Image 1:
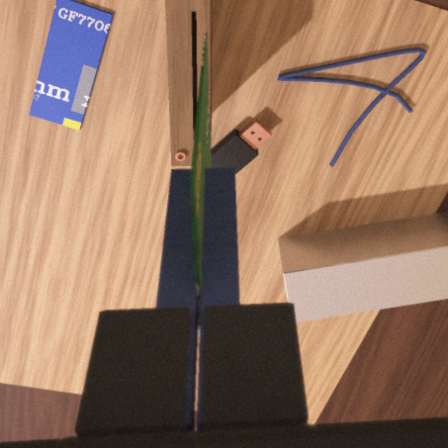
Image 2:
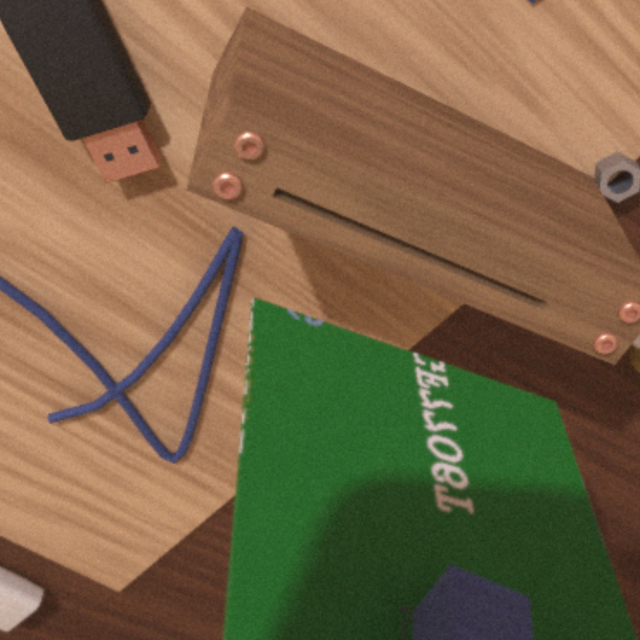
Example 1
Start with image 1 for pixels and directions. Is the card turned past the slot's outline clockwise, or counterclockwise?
counterclockwise

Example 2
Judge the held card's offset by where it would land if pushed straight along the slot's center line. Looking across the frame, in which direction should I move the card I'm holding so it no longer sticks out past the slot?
To the left.
